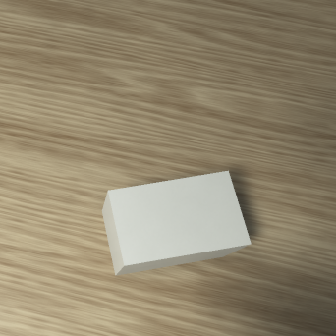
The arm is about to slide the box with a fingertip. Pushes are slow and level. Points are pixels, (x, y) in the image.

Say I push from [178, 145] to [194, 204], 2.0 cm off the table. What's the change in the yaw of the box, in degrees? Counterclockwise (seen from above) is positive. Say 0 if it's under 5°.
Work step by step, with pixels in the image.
In the image, it goes mostly down.
The center of mass is at [169, 225].
The push's line passes right of the center of mass.
Pushing down, right of the center of mass, turns it clockwise.
Answer: -31
